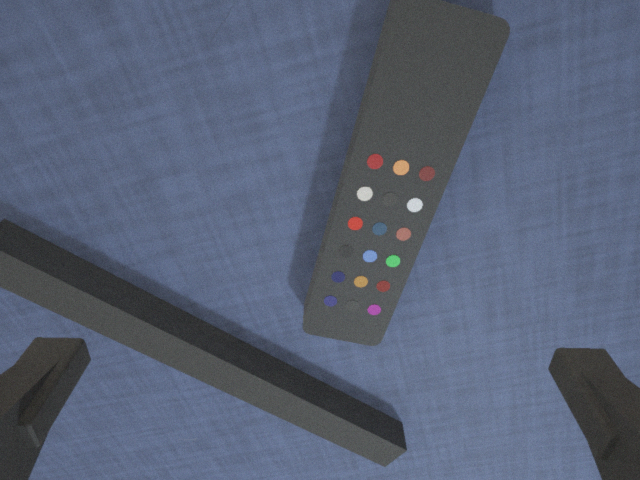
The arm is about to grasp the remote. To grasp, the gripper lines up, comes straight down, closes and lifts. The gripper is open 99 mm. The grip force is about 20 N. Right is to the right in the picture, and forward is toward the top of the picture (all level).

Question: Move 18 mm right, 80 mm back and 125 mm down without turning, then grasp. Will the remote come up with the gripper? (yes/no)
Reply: yes

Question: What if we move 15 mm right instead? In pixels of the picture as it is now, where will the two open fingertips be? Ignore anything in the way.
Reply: (160, 349) and (622, 358)

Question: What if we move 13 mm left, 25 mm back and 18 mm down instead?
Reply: (94, 369) and (451, 377)

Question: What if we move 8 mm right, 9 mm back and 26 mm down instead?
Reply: (170, 304) and (534, 312)

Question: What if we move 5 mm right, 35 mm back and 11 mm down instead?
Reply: (158, 414) and (520, 421)

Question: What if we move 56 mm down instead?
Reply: (167, 222) and (476, 228)

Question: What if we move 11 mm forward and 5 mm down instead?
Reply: (84, 294) and (555, 303)
